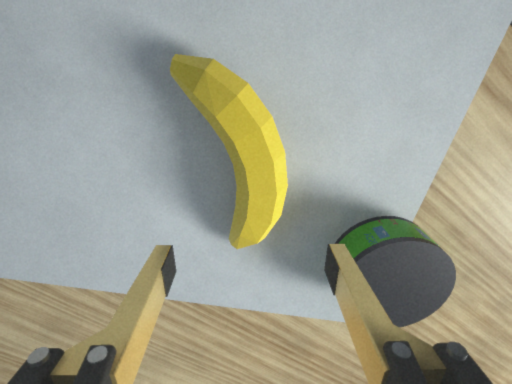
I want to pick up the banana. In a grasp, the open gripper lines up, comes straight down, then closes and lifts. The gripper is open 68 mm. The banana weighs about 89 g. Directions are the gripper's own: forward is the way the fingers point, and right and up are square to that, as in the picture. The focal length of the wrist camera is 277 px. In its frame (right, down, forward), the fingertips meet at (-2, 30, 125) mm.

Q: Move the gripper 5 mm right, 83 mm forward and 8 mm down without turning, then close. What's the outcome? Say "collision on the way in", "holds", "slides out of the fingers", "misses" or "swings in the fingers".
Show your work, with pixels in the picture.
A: Open fingertips: (211, 195) and (303, 195)
Their height above the table: 6 mm
Way in: clear.
The fingers overlap it by 24 mm from their tips.
Width at the pads: 36 mm
Once gripped, the pads press on it about 10° from head-on.
Weight: about 89 g
Center of mass: (246, 160), 32 mm horizontally from the middle of where it's gripped
The pads can hold that.
Answer: holds

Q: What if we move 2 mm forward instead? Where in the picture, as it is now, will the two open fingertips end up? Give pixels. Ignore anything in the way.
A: (175, 255) and (324, 254)

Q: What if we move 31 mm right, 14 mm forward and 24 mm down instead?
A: (245, 278) and (371, 276)
